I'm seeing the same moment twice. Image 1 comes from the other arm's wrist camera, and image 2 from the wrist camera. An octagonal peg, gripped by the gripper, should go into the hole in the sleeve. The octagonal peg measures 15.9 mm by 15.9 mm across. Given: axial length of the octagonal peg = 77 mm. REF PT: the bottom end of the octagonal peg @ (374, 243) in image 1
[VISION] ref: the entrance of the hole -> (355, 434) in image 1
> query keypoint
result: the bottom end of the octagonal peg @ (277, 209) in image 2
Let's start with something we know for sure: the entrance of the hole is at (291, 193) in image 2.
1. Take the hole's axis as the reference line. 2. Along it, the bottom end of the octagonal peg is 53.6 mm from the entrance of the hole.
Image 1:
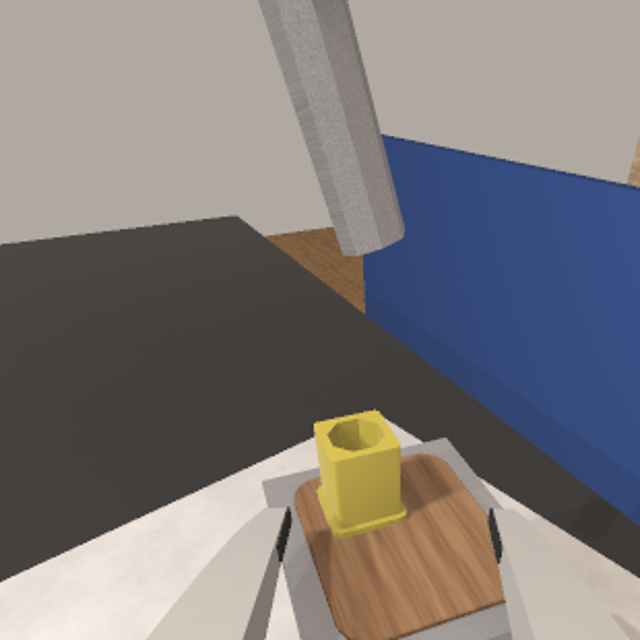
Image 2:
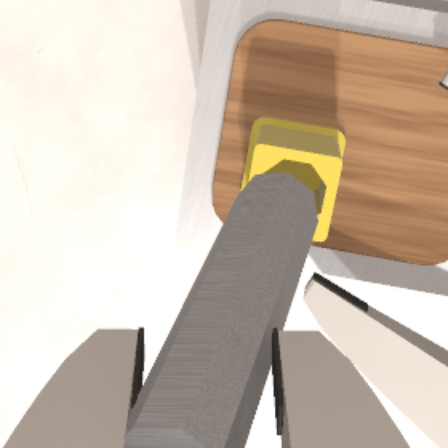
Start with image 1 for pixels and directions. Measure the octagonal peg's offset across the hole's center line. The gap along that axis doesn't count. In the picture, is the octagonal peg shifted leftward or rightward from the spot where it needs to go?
It's shifted rightward.
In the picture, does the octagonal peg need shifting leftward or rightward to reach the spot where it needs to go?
It needs shifting leftward.
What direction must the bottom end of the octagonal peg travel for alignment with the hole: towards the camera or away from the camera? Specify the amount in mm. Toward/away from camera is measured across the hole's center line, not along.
7 mm towards
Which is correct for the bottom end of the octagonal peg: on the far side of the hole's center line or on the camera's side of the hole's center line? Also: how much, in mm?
7 mm to the far side
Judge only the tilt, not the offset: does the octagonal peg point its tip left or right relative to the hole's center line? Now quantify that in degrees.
15.8° right
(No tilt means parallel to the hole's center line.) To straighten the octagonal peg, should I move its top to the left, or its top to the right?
Top to the right
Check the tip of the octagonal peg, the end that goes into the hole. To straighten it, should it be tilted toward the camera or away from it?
Away from it
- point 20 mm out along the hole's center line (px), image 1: (351, 377)
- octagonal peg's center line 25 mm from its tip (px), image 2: (251, 273)
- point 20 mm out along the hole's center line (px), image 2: (290, 214)
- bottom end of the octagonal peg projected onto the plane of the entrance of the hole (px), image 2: (282, 154)
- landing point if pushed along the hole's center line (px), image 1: (379, 421)
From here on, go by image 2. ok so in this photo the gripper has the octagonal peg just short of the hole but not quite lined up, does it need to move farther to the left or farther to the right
farther to the right
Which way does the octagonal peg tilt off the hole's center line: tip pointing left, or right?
right
